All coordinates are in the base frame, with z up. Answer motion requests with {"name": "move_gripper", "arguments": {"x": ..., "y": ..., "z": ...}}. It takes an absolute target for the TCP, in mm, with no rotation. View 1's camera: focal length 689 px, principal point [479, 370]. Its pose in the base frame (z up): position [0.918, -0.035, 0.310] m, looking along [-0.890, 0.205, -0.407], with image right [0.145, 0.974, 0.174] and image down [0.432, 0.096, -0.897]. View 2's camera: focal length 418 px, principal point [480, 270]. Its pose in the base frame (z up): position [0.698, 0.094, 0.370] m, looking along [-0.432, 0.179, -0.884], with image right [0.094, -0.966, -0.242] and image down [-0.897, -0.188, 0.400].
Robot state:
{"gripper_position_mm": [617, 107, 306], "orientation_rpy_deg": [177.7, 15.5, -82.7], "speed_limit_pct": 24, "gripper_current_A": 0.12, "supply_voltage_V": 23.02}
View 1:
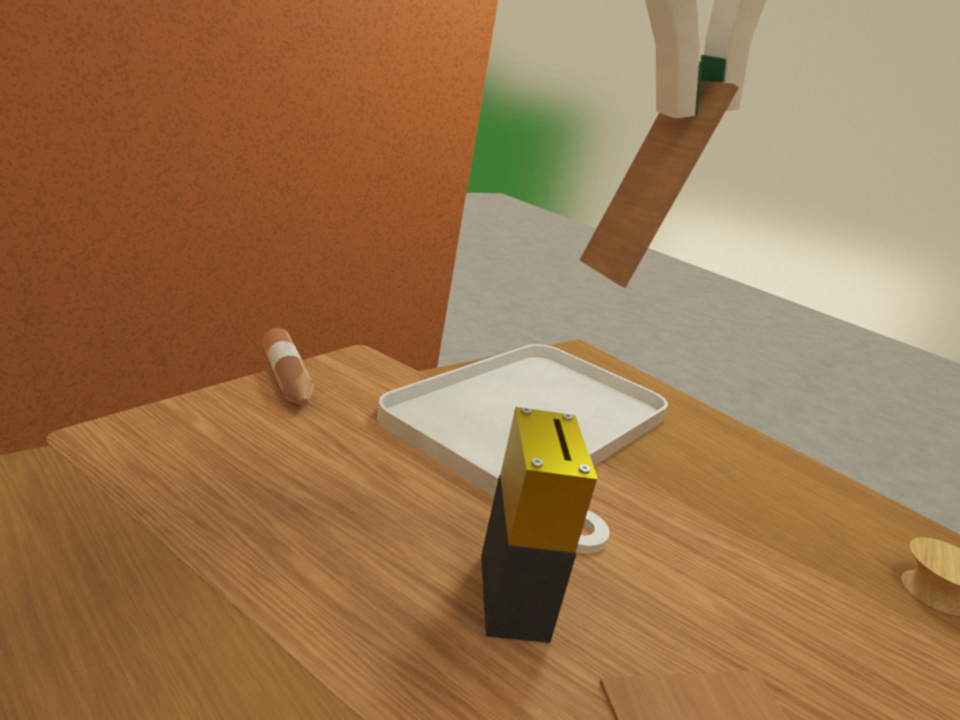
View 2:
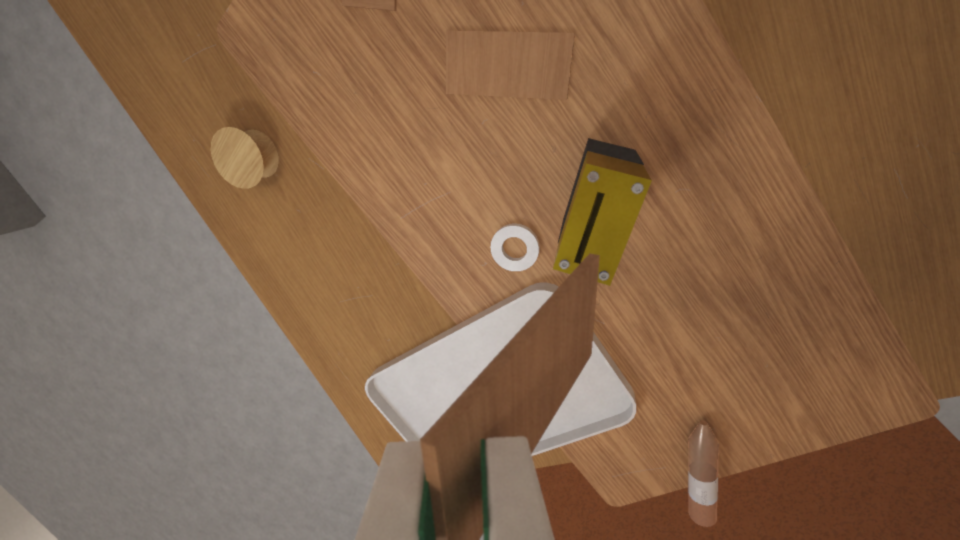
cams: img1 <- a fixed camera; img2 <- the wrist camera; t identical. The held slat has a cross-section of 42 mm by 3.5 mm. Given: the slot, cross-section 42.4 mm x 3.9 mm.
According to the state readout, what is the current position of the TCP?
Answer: [617, 107, 306]

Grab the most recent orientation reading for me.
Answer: [177.7, 15.5, -82.7]

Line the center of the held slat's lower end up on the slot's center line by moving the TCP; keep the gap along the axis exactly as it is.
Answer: {"name": "move_gripper", "arguments": {"x": 617, "y": 109, "z": 306}}

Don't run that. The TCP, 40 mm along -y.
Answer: {"name": "move_gripper", "arguments": {"x": 617, "y": 67, "z": 306}}
